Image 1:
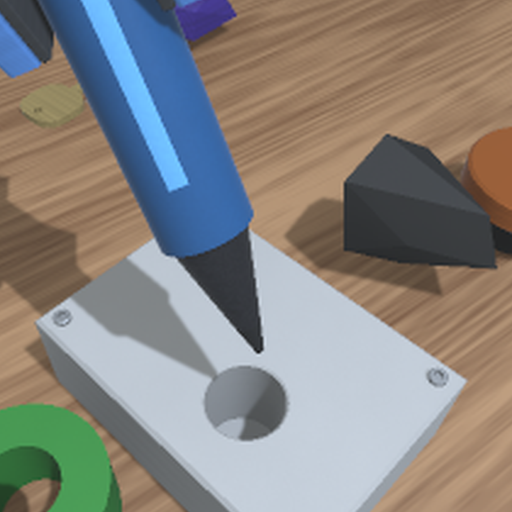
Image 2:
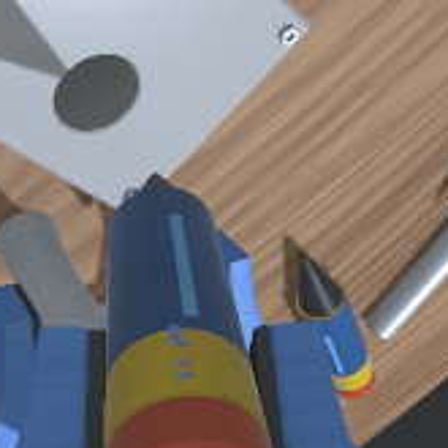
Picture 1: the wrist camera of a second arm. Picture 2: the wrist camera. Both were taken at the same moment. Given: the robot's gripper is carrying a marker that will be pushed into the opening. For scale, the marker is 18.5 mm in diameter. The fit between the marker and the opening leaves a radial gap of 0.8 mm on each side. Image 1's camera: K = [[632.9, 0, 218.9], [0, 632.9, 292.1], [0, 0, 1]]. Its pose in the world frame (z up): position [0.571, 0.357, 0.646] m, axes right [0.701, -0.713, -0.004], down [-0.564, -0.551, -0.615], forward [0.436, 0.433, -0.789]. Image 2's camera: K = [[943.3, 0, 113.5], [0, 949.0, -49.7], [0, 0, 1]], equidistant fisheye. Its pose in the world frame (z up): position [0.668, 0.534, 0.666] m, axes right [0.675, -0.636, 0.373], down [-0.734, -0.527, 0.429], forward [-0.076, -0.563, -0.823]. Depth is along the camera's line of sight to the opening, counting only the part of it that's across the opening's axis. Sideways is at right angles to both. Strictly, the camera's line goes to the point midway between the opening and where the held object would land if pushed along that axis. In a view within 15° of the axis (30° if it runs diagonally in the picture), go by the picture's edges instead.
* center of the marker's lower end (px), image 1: (259, 350)
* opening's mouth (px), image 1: (245, 400)
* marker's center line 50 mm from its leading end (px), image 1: (160, 124)
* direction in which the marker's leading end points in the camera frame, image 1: [0.36, 0.80, 0.47]
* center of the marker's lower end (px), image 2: (154, 177)
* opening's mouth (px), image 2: (97, 94)
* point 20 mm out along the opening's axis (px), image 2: (133, 148)
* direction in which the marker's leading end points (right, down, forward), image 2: [0.00, -0.12, 0.99]
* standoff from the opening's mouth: 26.6 mm
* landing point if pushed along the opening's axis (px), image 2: (106, 103)
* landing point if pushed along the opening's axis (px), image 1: (254, 410)

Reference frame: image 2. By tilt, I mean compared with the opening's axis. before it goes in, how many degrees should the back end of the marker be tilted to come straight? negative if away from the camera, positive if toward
-29°

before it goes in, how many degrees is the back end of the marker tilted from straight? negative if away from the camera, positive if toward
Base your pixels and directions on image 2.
+29°

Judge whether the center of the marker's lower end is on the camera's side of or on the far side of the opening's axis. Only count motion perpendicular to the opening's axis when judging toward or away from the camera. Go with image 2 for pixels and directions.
far side

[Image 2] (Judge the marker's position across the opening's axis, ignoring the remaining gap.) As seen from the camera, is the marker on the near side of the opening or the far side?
far

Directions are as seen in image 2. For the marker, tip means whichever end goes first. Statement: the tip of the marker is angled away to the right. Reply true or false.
true

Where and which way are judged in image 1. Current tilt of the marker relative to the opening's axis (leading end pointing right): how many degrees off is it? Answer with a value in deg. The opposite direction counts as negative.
+23

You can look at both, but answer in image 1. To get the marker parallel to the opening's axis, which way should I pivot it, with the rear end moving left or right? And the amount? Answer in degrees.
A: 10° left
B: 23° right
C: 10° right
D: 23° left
B
